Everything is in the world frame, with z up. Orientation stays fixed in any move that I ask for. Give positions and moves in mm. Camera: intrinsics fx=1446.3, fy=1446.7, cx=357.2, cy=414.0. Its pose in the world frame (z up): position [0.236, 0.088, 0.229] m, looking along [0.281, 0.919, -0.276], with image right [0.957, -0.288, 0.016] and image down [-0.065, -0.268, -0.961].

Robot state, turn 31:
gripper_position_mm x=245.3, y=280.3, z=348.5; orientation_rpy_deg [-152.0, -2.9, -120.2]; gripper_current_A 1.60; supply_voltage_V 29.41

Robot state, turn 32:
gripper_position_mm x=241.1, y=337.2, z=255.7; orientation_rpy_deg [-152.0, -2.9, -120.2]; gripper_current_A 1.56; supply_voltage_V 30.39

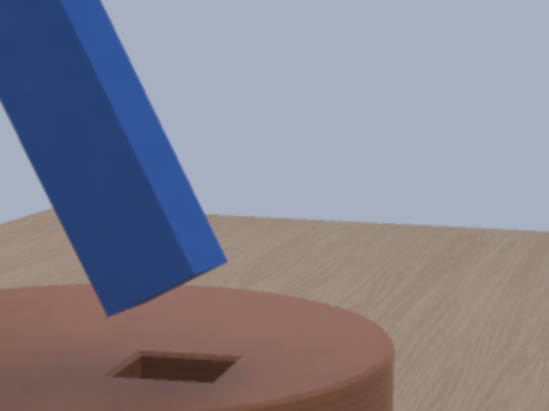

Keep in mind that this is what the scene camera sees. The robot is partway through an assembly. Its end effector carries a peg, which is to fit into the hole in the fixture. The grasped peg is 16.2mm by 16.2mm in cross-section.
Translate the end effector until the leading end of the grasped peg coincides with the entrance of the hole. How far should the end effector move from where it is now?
x=0.8, y=1.5, z=-13.0

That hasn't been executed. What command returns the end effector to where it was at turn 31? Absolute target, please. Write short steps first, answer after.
Now at x=241.1, y=337.2, z=255.7
Move by x=4.2, y=-56.9, z=92.8
x: 241.1 + 4.2 = 245.3
y: 337.2 - 56.9 = 280.3
z: 255.7 + 92.8 = 348.5
Final answer: x=245.3, y=280.3, z=348.5
